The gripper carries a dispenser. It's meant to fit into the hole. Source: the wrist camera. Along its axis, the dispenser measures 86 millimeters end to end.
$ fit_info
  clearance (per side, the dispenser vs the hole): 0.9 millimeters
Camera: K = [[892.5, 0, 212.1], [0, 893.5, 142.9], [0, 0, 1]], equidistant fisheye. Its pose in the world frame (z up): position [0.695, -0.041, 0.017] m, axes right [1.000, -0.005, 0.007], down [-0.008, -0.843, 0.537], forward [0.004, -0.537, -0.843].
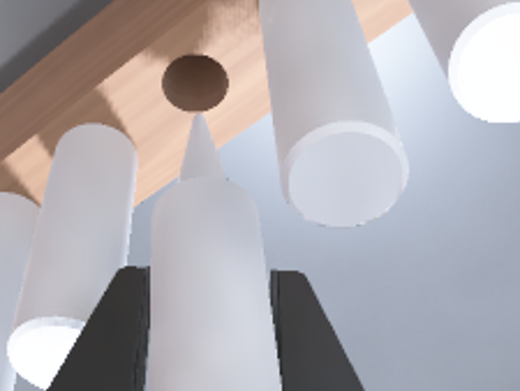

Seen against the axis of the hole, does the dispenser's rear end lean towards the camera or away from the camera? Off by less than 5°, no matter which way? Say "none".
none
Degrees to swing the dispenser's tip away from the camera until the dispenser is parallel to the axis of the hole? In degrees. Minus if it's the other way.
1
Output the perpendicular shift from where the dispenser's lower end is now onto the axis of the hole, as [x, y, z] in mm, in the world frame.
[-0.7, 2.9, 0.0]
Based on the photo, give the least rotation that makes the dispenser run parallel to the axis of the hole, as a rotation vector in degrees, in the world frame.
[-1, -2, 0]
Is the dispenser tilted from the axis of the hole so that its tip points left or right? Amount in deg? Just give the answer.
left, 2°
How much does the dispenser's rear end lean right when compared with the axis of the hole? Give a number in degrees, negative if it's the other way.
2
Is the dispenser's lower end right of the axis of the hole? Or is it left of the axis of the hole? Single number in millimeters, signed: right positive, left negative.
0.8
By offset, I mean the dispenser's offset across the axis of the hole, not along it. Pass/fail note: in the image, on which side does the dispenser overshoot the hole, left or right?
Right
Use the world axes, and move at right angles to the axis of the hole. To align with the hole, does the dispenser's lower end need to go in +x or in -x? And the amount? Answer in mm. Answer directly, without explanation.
-x, 0.7 mm
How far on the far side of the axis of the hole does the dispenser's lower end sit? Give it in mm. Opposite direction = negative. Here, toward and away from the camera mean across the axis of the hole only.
2.9
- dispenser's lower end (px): (198, 118)
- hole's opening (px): (195, 83)
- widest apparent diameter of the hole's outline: 67 px
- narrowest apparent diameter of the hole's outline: 58 px
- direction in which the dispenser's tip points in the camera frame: [-0.04, -0.56, 0.83]
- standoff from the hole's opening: 8.3 mm
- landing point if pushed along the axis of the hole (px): (199, 96)
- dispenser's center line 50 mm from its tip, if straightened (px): (196, 301)
